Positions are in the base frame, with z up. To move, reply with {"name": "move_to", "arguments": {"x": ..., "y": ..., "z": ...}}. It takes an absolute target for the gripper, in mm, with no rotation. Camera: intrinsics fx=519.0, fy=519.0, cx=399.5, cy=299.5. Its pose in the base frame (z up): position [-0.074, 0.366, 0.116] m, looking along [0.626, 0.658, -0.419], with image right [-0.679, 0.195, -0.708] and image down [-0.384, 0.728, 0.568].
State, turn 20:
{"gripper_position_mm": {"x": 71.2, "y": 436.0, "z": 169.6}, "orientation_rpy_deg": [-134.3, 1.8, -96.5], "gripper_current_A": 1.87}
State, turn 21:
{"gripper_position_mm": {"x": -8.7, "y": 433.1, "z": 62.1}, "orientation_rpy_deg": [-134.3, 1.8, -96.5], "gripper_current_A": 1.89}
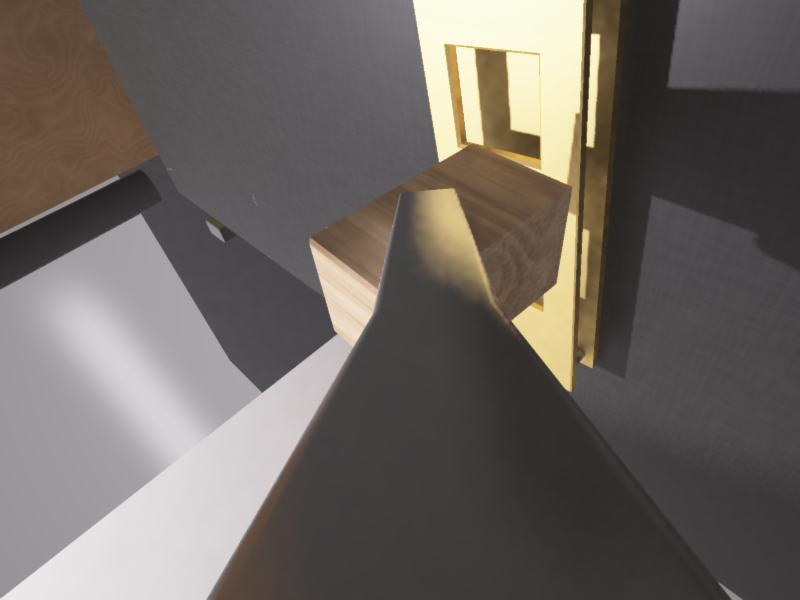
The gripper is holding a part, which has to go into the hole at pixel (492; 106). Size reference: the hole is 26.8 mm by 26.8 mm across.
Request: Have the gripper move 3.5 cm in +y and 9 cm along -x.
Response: {"name": "move_to", "arguments": {"x": -98.7, "y": 468.1, "z": 62.1}}
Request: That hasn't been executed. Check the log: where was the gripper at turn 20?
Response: {"x": 71.2, "y": 436.0, "z": 169.6}
